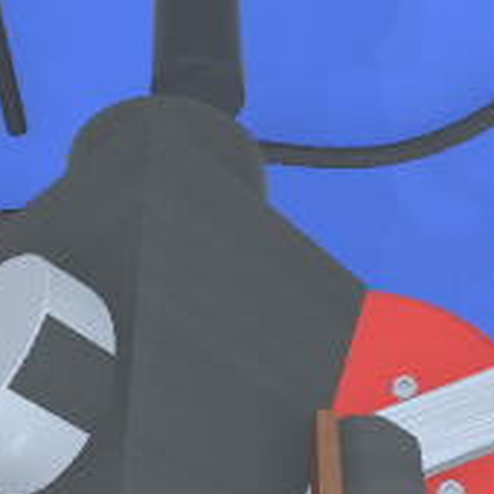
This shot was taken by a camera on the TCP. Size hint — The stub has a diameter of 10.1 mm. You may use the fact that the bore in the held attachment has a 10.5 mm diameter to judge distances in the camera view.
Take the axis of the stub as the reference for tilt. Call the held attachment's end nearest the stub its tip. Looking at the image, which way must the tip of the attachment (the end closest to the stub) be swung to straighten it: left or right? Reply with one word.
left

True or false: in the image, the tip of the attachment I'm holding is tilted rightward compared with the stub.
True

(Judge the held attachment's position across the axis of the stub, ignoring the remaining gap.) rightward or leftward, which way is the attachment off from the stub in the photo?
leftward

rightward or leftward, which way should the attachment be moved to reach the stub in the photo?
rightward
